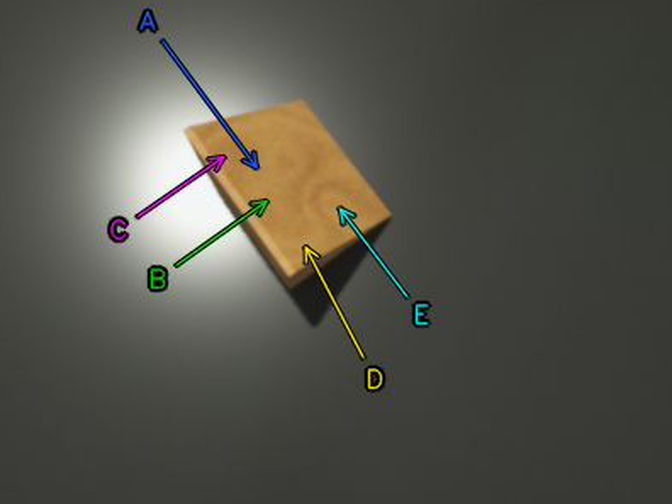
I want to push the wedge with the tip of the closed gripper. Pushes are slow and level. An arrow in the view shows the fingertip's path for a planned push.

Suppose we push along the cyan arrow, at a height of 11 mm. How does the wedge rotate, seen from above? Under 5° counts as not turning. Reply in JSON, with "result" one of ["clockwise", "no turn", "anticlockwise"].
{"result": "anticlockwise"}
